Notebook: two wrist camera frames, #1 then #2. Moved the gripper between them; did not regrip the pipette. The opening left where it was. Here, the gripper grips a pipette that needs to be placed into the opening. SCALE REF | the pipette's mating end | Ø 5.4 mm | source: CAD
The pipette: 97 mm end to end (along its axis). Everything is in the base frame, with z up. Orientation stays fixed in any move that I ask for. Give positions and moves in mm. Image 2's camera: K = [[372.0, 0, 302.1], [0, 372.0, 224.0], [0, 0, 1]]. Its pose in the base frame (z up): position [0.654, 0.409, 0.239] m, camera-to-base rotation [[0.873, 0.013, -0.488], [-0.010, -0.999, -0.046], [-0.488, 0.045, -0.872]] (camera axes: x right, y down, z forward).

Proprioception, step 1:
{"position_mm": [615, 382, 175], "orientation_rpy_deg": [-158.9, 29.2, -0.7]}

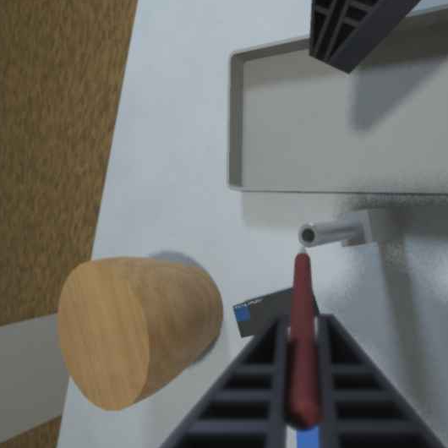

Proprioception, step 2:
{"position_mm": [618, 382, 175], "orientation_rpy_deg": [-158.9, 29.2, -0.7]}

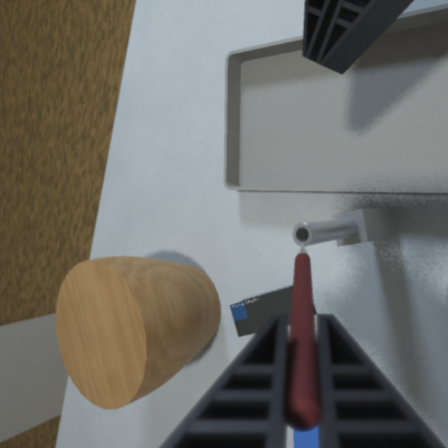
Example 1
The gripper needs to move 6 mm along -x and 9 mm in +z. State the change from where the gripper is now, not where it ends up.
[-6, 0, 9]

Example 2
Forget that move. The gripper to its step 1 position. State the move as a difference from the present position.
[-3, 0, 0]
